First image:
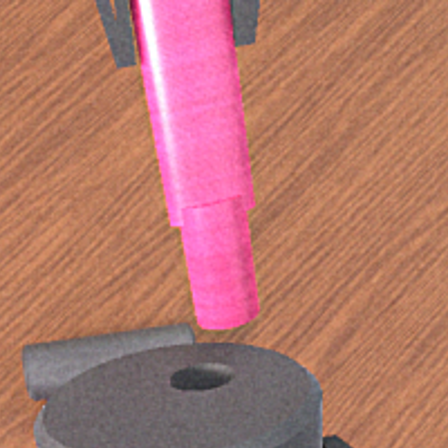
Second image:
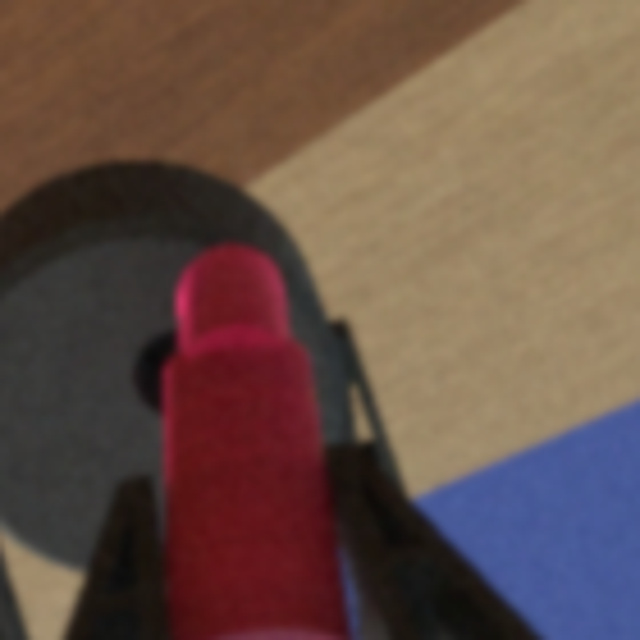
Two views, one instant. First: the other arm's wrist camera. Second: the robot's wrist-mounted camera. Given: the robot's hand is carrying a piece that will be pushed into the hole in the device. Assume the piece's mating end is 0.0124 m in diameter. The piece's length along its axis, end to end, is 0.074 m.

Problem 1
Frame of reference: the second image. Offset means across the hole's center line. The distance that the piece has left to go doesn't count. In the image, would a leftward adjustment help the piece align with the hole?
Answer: Yes

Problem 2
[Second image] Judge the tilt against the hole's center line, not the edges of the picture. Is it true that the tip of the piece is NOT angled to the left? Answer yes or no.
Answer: yes

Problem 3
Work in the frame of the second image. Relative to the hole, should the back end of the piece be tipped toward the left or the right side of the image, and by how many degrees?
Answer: Toward the right side, 4 degrees

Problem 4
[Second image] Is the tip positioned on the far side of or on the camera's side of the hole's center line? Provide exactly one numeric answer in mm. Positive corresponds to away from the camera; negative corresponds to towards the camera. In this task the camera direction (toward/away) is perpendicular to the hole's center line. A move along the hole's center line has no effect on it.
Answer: -12

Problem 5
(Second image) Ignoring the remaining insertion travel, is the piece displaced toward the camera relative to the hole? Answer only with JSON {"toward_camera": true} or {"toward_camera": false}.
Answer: {"toward_camera": true}
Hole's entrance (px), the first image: (201,376)
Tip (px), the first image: (228,317)
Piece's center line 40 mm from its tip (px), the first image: (192,88)
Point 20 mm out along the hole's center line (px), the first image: (190,269)
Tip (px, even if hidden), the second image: (230,292)
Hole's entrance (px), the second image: (182,374)
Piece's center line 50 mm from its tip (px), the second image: (248,513)
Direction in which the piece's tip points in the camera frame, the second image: [0.02, -0.59, 0.80]
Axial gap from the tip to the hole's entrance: 6 mm
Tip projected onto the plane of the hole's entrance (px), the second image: (225,272)
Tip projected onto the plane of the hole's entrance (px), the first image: (231,347)
